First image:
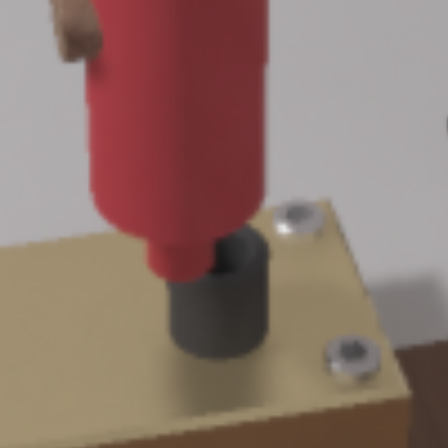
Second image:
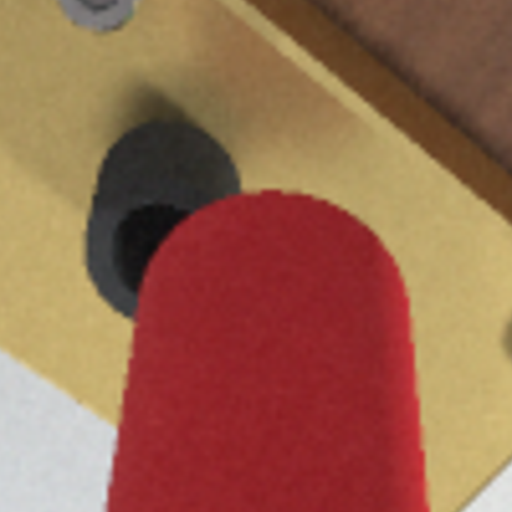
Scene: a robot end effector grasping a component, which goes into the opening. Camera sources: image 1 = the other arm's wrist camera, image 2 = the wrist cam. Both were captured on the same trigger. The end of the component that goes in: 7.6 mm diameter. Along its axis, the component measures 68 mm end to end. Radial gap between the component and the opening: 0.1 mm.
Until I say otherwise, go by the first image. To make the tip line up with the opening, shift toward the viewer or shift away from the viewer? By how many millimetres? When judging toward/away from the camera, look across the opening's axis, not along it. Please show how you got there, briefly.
The first image: tip at [179, 261], opening at [218, 251]
The second image: tip at [276, 262], opening at [161, 254]
Let g be the gap along the axis, d the offset away from the first image's camera, and s the offset to the right in the first image
s ≈ -4.3 mm
In the first image it looks -1.1 mm out along the axis: 0.76 g + 0.65 d + 0.01 s = -1.1
In the second image it looks 8.5 mm across the axis (right is positive): -0.63 d - 0.78 s = 8.5
Solving: g = 5.6 mm, d = -8.2 mm
Answer: Away, 8.2 mm
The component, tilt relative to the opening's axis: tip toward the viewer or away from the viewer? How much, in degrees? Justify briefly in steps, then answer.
Tip at [179, 261]
30 mm back along its center line: [175, 42]
If it were straight, that would be at [175, 42]
The difference has a component of 0.0 px away from the viewer
At about 5.6 px/mm, that's 0.0 / 5.6 = 0.0 mm
Its tail end leans asin(0.0 / 30) = 0° that way
Answer: 0 deg
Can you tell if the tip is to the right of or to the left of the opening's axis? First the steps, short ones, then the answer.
Tip at [179, 261], opening at [218, 251]
Gap along the axis ≈ 5.6 mm
Pushed straight in, it lands at [180, 298]
Its miss has a component of 37.9 px to the left
Scale that way ≈ 8.74 px/mm
Offset = 37.9 / 8.74 = 4.3 mm
Answer: Left
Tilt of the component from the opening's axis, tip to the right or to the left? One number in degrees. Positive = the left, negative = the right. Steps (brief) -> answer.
Tip at [179, 261]
30 mm back along its center line: [175, 42]
If it were straight, that would be at [175, 42]
The difference has a component of 0.0 px to the right
At about 9.62 px/mm, that's 0.0 / 9.62 = 0.0 mm
Its tail end leans asin(0.0 / 30) = 0° that way
Answer: 0
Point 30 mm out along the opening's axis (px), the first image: [216, 40]
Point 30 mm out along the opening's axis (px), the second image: [132, 452]
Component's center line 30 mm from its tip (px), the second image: [269, 471]
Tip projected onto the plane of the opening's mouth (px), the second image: [277, 230]
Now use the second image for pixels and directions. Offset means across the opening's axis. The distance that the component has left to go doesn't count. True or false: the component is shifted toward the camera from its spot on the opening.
True
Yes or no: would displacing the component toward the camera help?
No
